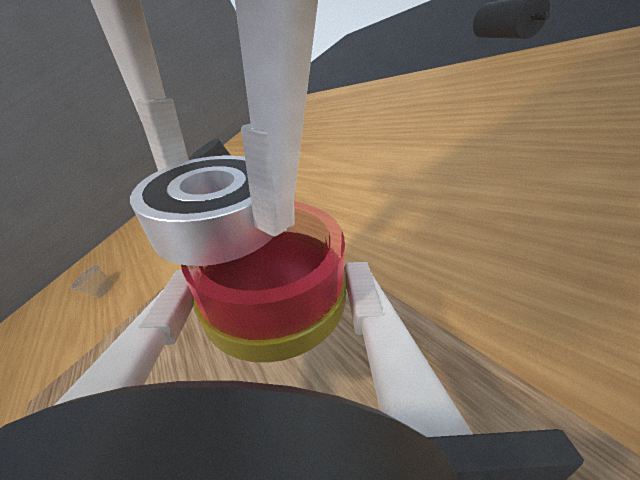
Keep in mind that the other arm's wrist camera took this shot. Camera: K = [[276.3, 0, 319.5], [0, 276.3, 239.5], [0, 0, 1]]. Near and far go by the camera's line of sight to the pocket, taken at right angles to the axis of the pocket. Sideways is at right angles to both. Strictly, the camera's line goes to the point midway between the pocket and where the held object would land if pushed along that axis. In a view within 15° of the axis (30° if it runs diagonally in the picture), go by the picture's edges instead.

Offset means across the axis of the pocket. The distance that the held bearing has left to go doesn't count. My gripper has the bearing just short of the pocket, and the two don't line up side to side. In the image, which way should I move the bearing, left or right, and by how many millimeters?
Right, 14 mm
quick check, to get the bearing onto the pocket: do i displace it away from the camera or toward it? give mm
toward the camera, 13 mm
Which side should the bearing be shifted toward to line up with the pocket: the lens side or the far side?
the lens side
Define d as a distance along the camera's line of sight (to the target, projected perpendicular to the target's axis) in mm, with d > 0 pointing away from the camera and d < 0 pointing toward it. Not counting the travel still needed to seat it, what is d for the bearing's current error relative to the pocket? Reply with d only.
13
